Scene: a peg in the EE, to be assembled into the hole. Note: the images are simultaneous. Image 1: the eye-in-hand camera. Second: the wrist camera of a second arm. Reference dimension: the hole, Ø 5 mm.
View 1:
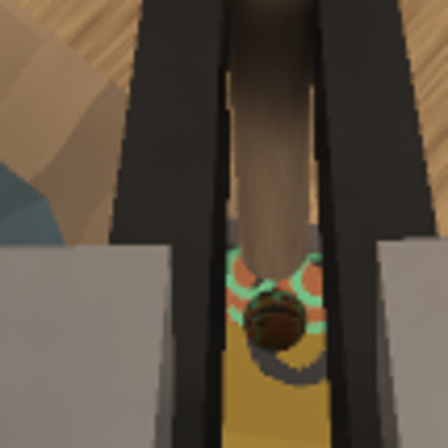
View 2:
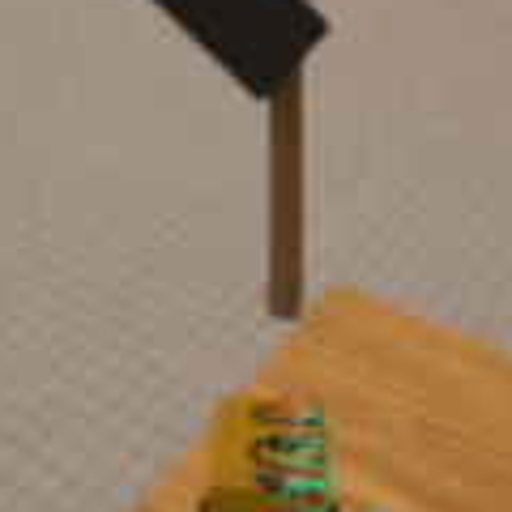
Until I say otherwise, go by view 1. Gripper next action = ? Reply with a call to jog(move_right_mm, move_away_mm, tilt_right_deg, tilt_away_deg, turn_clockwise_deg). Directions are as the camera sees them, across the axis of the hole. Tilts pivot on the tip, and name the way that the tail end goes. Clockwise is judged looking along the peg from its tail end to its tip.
jog(0.0, 0.0, 0, 0, 0)
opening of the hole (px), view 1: (274,320)
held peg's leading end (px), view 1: (273,247)
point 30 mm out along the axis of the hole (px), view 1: (273,188)
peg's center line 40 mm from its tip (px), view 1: (270,10)
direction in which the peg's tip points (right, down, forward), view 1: [-0.02, 0.47, 0.88]
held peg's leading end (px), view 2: (284,312)
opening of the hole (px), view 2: (283,443)
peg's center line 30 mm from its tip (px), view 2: (285,95)
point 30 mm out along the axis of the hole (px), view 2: (285,223)
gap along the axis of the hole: 18 mm
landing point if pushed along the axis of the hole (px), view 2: (283,443)
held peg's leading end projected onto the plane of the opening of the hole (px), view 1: (274,320)
